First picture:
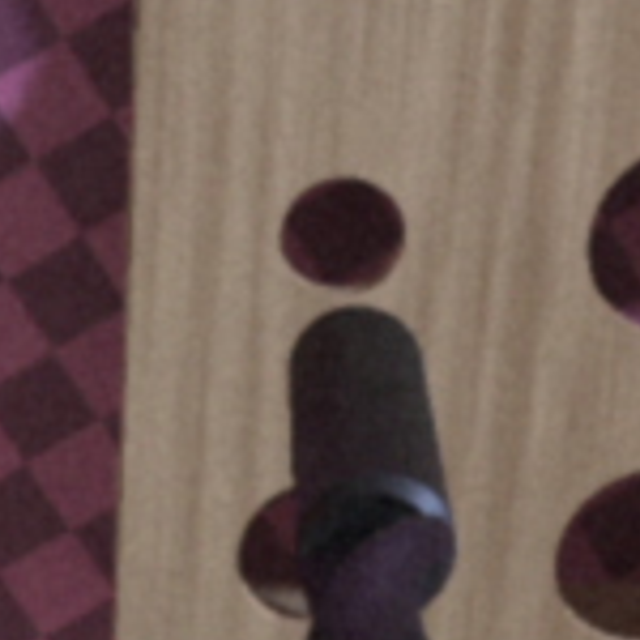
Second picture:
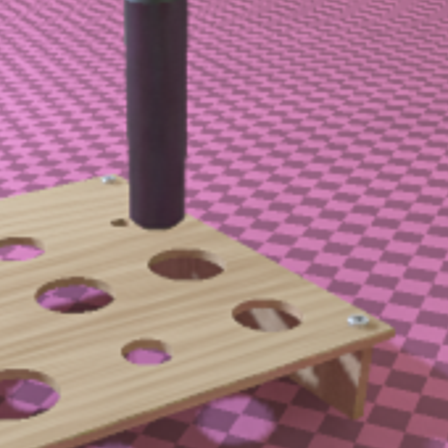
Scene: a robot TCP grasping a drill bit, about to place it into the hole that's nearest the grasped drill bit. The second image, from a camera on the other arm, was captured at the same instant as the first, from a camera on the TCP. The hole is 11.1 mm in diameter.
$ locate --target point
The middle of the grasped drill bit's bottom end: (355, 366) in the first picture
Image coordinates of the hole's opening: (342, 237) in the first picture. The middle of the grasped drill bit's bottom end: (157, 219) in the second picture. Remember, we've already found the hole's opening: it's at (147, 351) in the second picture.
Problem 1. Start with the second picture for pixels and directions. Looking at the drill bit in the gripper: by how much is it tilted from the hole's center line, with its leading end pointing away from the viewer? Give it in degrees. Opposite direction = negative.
7
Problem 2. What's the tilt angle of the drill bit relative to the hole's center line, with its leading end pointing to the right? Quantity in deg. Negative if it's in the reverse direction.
1
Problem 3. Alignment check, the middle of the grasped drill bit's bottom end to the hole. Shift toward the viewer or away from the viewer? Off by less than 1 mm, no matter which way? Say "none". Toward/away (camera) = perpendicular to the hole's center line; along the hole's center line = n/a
Away
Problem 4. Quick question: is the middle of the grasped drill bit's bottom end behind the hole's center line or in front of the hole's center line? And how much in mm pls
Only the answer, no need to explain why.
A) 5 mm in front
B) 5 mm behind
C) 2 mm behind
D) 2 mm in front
D
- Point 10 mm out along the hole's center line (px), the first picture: (355, 276)
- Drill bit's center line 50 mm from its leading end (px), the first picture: (379, 593)
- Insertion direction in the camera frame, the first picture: [-0.02, -0.41, 0.91]
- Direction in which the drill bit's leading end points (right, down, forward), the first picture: [0.07, -0.33, 0.94]
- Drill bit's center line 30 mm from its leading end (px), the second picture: (156, 64)
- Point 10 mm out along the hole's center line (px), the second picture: (148, 308)
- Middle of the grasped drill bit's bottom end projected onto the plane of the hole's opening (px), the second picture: (154, 356)
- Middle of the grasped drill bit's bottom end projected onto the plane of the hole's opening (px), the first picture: (315, 240)
